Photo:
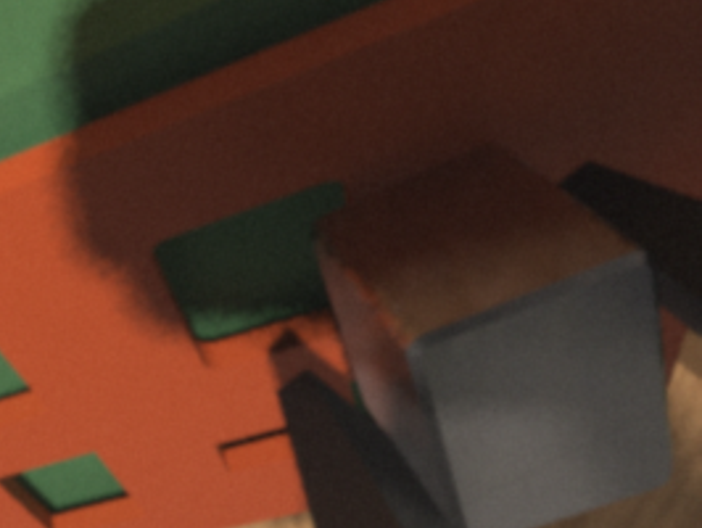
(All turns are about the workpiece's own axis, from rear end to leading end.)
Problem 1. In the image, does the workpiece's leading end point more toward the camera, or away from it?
Away
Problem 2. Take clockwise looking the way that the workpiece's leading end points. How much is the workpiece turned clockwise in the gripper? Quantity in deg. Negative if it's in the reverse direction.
22
